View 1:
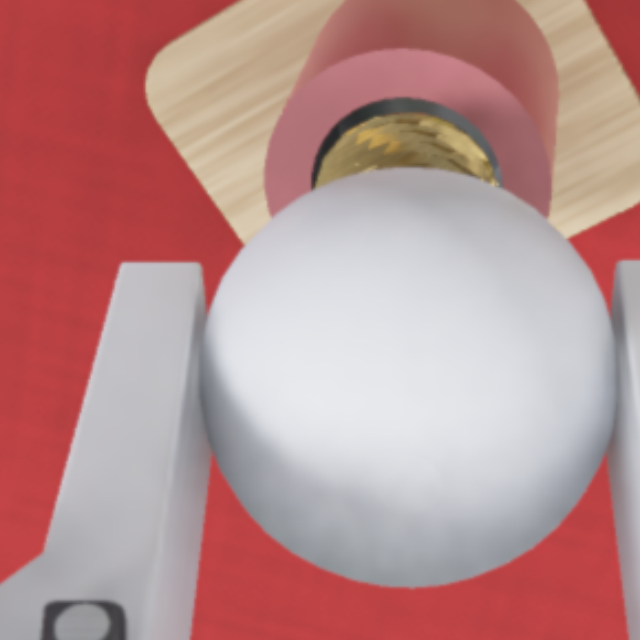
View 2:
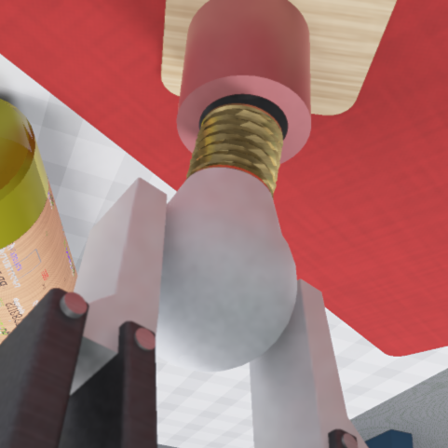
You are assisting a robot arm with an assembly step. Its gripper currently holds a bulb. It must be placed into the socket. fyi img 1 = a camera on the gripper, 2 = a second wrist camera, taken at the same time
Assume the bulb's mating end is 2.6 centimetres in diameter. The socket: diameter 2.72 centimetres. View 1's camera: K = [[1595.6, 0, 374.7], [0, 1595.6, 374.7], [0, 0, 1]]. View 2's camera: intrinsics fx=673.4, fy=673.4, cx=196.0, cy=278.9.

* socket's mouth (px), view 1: (406, 188)
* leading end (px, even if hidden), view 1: (407, 196)
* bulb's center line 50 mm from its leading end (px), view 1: (408, 358)
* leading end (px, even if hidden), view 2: (241, 133)
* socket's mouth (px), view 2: (243, 127)
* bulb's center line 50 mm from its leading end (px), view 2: (211, 269)
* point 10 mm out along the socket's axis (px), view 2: (241, 152)
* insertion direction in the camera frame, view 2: [0.08, -0.85, 0.51]
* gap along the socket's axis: 2.8 mm
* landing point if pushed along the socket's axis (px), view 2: (242, 126)
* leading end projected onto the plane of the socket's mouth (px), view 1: (409, 188)

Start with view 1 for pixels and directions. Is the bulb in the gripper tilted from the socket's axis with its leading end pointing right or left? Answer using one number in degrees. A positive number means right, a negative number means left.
-5

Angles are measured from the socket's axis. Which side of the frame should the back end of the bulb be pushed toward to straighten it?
Left

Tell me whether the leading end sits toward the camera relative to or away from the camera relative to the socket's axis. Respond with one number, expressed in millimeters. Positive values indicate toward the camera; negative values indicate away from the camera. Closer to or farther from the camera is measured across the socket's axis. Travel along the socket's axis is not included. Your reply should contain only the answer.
0.1

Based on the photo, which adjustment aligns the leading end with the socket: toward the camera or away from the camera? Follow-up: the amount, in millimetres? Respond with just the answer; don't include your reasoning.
away, 0.1 mm

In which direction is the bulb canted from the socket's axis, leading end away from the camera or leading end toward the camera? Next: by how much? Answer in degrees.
away, 4 degrees

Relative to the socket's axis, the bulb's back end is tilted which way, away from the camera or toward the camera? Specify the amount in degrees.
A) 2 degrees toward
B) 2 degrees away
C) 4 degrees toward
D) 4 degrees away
C

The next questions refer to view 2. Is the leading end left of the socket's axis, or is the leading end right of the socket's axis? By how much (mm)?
left, 0.4 mm

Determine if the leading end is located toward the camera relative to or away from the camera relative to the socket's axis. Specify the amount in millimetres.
toward, 0.2 mm

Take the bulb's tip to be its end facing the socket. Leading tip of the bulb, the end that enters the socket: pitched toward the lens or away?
Away

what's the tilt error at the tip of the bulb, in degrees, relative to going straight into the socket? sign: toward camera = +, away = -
-2°
